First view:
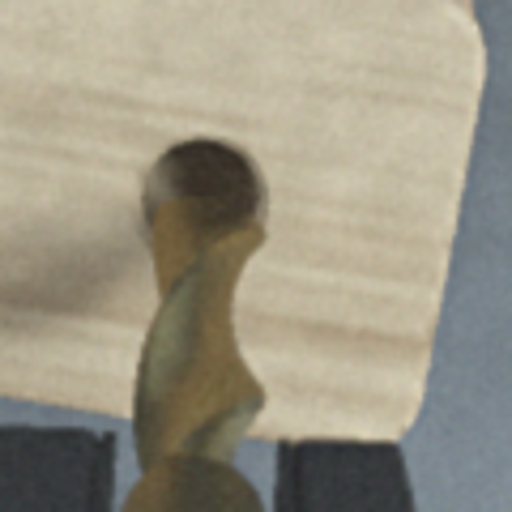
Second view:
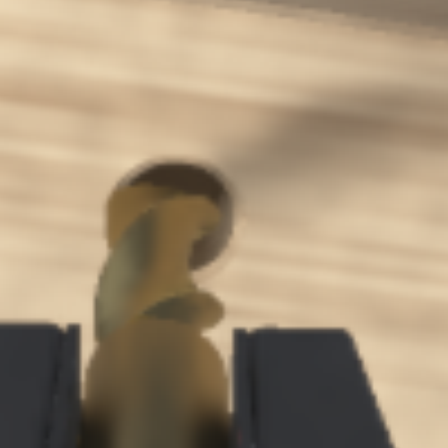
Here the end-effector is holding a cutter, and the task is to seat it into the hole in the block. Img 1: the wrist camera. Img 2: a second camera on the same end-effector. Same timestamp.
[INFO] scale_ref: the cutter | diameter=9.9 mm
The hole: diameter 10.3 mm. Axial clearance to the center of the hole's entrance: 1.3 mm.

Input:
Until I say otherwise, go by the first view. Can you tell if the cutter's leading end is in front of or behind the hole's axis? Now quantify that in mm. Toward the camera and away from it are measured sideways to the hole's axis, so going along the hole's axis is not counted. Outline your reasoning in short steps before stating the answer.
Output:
The first view: leading end at [210, 224], hole at [200, 202]
The second view: leading end at [163, 211], hole at [175, 221]
Let g be the gap along the axis, d the offset away from the first view's camera, and s the offset to the right in the first view
s ≈ 1.0 mm
In the first view it looks 1.7 mm out along the axis: 0.42 g + 0.91 d - 0.01 s = 1.7
In the second view it looks -0.9 mm out along the axis: 0.29 g - 0.96 d - 0.01 s = -0.9
Solving: g = 1.2 mm, d = 1.3 mm
Answer: 1.3 mm behind

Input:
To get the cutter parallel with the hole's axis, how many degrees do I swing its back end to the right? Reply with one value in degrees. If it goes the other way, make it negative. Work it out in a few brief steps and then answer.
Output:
Leading end at [210, 224]
30 mm back along its center line: [198, 424]
If it were straight, that would be at [198, 424]
The difference has a component of 0.0 px to the left
At about 14.03 px/mm, that's 0.0 / 14.03 = 0.0 mm
Its back end leans asin(0.0 / 30) = 0° that way
Answer: 0

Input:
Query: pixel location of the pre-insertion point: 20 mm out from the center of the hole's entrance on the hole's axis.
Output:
[191, 322]

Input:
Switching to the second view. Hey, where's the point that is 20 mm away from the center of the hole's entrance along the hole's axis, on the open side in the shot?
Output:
[173, 295]

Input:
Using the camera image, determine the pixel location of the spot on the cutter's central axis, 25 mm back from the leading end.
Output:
[159, 305]

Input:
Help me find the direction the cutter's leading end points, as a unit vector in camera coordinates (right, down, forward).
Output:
[0.02, -0.22, 0.98]

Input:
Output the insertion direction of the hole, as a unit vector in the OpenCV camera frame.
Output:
[0.02, -0.22, 0.98]

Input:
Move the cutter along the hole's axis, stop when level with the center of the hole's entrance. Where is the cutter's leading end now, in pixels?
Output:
[163, 207]

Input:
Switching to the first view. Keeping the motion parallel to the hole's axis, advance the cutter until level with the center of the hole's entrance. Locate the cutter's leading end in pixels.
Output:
[211, 217]

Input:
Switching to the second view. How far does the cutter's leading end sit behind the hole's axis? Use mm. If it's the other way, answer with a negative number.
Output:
-1.3

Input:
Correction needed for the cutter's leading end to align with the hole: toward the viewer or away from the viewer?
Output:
Away
